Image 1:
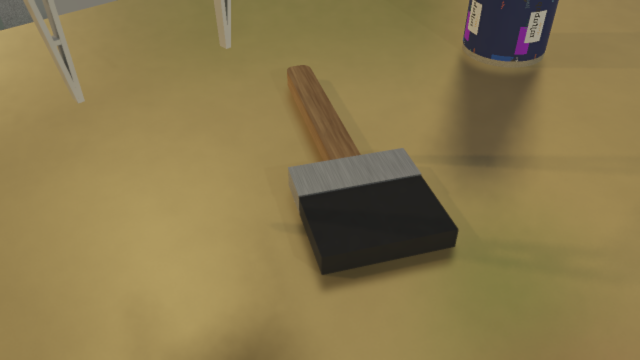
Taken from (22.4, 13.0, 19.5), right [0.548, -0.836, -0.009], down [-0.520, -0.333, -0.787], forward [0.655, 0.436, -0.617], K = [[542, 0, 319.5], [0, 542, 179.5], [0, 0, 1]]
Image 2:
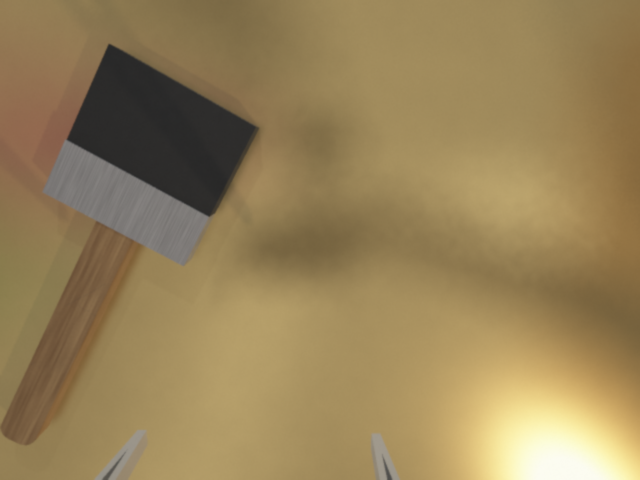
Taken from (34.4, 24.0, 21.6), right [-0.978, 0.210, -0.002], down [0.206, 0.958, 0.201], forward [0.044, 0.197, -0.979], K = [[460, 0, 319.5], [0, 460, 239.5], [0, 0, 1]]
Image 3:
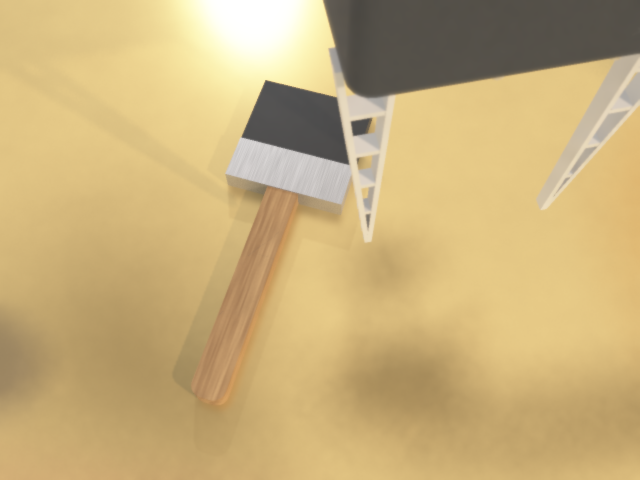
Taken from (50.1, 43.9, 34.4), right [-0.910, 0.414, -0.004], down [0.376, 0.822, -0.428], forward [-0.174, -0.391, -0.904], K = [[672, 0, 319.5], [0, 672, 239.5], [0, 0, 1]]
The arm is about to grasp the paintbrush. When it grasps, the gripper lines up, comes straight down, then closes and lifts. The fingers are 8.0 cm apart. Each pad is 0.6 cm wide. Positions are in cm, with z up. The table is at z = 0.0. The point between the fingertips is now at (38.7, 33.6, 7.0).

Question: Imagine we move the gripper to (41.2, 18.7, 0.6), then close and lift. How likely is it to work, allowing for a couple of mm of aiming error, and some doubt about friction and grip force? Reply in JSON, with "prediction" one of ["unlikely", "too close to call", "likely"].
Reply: {"prediction": "unlikely"}
